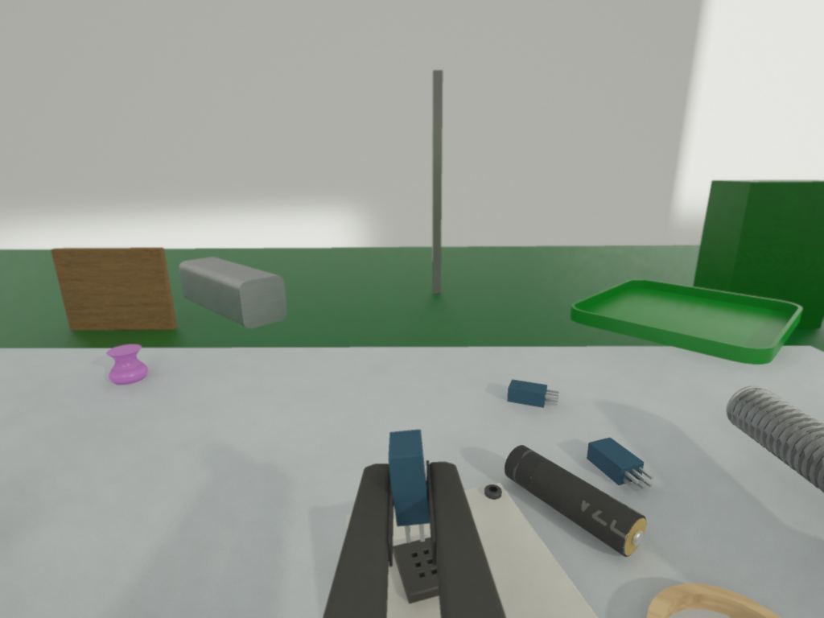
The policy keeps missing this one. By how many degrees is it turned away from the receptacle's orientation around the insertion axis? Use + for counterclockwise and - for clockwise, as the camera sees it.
-15.2°
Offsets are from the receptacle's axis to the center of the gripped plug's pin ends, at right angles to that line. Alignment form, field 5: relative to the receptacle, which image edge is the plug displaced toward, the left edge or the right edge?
Left edge
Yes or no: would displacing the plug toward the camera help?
No
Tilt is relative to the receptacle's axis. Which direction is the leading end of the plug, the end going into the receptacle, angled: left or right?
right
